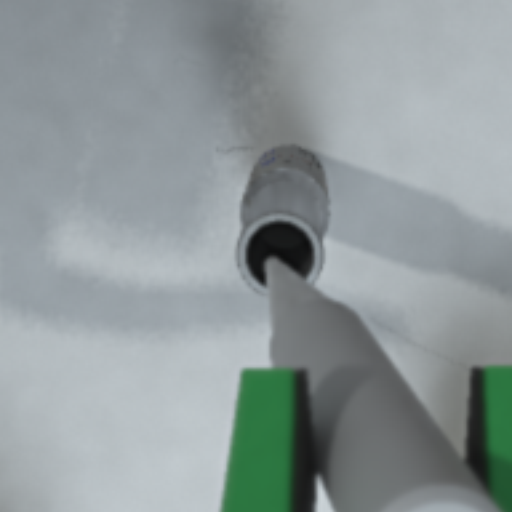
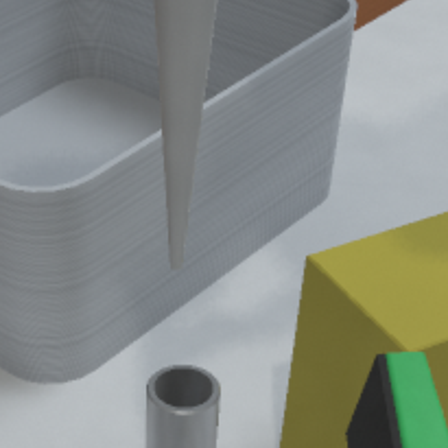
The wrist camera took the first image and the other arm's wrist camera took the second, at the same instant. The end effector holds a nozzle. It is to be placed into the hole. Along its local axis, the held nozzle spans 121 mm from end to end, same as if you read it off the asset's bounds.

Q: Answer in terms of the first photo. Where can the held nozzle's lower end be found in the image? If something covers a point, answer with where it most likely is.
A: (272, 264)
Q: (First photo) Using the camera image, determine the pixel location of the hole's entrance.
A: (280, 255)
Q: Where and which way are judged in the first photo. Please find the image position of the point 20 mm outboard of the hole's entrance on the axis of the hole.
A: (277, 274)
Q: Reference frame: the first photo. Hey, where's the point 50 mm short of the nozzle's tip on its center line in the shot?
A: (317, 343)
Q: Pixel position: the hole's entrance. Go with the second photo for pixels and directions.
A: (183, 387)
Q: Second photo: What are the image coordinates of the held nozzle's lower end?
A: (176, 267)
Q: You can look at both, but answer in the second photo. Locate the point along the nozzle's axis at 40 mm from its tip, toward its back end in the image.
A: (184, 35)
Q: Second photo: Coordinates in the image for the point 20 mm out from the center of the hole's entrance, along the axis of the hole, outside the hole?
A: (188, 305)
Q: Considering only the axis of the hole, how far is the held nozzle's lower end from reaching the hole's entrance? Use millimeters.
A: 29.3 mm
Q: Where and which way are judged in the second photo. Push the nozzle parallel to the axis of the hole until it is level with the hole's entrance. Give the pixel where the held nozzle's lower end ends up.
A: (170, 392)
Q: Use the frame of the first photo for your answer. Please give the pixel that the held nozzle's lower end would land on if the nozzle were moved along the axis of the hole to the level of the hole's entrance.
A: (276, 238)
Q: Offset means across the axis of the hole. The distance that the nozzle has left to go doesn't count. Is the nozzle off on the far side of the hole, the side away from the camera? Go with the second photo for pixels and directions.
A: No
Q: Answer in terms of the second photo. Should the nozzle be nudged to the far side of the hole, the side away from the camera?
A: Yes
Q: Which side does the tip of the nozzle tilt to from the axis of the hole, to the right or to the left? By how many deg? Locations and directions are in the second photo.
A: right, 1°
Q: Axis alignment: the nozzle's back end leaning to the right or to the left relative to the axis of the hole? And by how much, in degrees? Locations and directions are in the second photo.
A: left, 1°
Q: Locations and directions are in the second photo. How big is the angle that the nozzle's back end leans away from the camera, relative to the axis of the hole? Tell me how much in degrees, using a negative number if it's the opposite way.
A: 7
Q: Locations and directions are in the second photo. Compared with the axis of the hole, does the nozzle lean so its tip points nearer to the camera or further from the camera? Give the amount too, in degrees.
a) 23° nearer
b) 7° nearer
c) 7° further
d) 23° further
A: b
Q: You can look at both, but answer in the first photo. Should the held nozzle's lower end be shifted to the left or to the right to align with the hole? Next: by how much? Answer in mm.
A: right, 0.5 mm
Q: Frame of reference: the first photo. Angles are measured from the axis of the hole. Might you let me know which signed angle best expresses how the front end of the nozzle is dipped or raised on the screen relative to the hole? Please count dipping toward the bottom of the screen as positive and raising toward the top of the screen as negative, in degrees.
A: -2°
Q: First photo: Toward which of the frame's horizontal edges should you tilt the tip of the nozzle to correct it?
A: Toward the bottom edge
